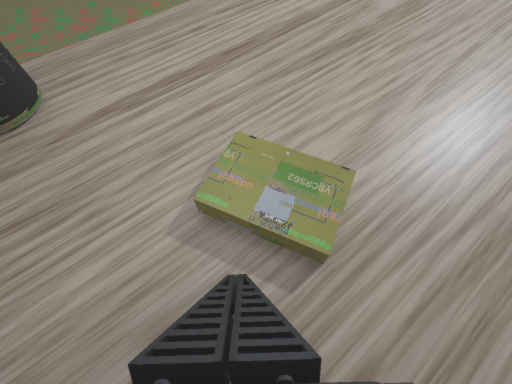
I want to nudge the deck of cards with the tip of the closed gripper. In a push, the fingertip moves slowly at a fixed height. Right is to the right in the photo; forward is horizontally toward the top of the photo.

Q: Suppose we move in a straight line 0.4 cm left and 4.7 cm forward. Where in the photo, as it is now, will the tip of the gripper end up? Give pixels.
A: (233, 199)

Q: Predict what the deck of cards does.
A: It slides, and turns clockwise by about 20° (seen from above).

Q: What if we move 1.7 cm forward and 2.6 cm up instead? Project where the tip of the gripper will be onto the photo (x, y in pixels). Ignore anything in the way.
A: (234, 229)
